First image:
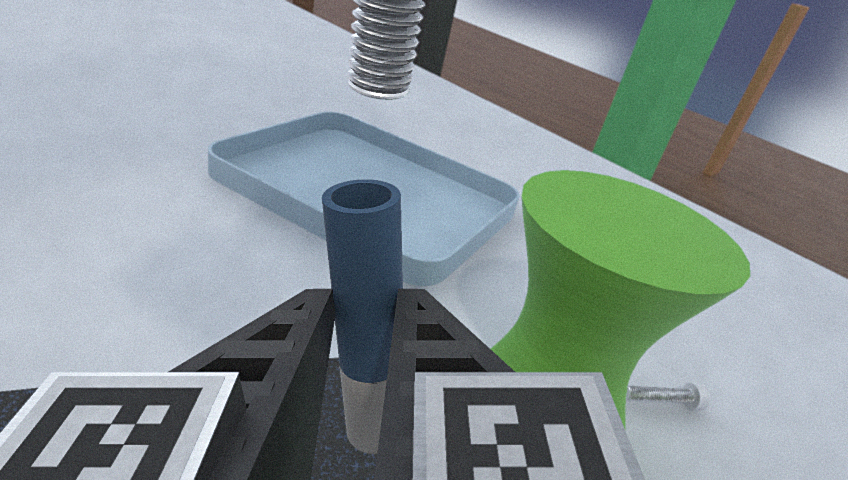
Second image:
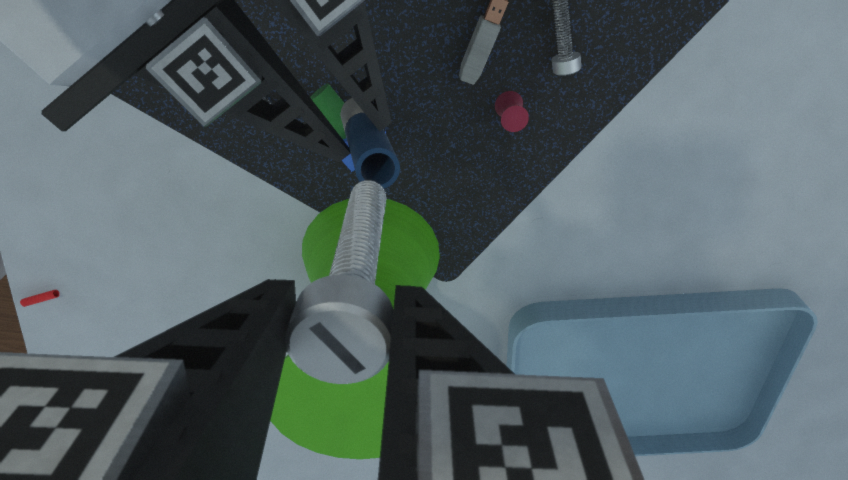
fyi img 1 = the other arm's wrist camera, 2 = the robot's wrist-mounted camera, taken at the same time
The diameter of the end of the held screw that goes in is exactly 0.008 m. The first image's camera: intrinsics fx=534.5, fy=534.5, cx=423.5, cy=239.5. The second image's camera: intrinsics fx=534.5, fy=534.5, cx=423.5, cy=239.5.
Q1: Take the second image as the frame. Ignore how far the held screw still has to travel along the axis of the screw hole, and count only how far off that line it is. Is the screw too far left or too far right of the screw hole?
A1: left
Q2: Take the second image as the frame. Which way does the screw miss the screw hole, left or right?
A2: left
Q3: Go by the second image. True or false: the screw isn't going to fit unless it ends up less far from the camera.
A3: False
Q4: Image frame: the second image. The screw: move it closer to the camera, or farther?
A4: Farther
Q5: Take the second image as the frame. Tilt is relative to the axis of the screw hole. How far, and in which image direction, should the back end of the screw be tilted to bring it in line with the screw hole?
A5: 12° to the right
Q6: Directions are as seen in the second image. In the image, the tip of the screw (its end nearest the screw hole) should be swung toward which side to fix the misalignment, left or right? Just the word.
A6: left
